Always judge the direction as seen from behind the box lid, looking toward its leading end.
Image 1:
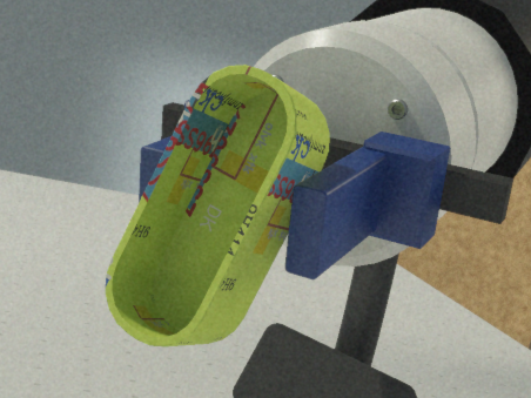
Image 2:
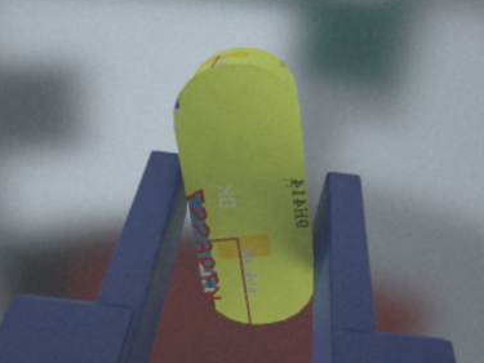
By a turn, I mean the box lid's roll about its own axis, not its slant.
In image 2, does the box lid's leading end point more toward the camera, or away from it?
away
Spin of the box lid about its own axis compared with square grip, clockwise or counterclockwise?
counterclockwise
